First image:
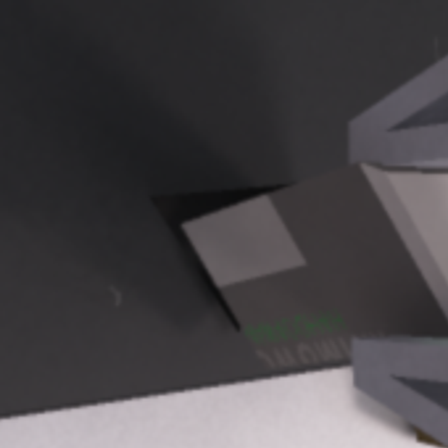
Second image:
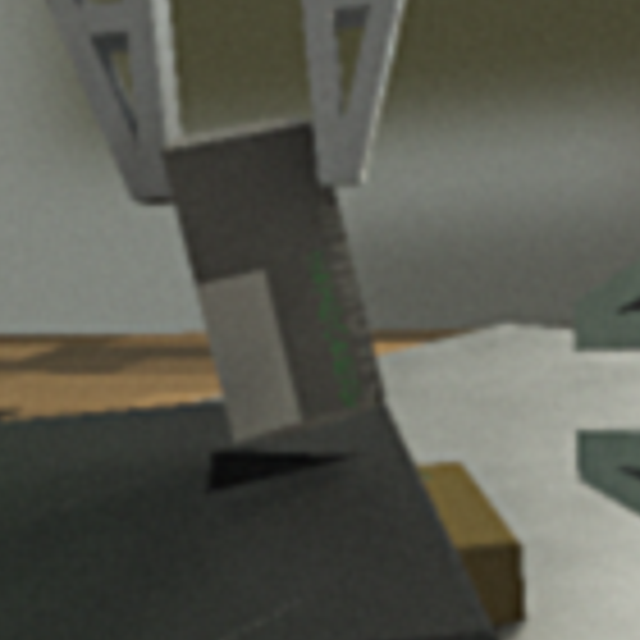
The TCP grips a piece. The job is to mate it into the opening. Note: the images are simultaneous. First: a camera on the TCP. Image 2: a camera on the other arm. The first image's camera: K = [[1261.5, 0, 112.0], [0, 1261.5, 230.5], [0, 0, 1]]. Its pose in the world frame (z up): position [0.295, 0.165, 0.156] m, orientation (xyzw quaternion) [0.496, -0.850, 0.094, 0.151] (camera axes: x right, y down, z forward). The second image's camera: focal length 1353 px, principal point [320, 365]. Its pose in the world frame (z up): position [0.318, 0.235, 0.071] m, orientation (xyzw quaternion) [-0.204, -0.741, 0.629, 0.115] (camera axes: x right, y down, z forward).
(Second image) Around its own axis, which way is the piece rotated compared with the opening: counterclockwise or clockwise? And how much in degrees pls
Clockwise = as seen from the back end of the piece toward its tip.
Clockwise, 5°
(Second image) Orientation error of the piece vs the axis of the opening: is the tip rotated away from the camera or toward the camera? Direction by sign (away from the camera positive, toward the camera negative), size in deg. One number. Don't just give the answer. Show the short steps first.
If it were straight, the piece would be seen about 77° from end-on
It's seen about 85° from end-on
Its back end leans 85 - 77 = 8° away from the camera, so its tip points toward the camera
Final answer: -8
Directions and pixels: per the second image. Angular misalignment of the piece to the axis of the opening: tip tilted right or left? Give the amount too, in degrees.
Right, 9°
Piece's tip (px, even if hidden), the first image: [251, 274]
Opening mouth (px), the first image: [229, 237]
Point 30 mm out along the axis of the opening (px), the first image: [390, 235]
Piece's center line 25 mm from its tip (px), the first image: [413, 231]
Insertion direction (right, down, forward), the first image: [-0.35, 0.01, 0.94]
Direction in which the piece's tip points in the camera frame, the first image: [-0.45, 0.17, 0.87]
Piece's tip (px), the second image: [294, 429]
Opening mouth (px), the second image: [259, 465]
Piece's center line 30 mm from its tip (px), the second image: [220, 136]
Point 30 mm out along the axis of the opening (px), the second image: [229, 163]
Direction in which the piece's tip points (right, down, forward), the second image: [0.24, 0.97, 0.05]
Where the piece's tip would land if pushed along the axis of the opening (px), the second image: [297, 460]
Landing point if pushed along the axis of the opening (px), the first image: [237, 273]
